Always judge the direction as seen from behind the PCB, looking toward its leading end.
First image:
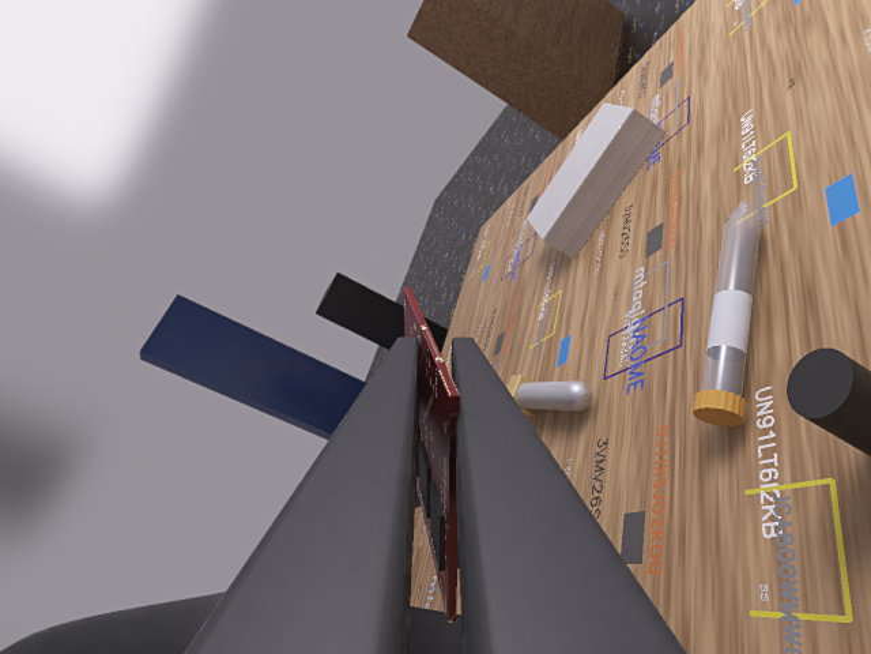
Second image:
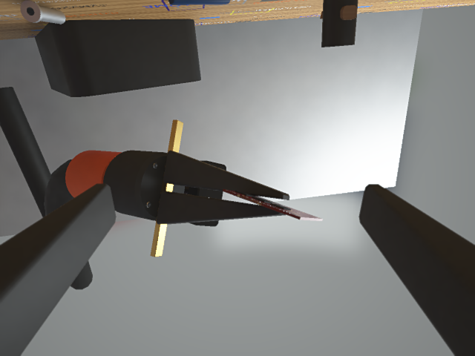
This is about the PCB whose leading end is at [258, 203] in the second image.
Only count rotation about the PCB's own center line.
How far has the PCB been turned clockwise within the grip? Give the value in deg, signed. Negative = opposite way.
-10.5
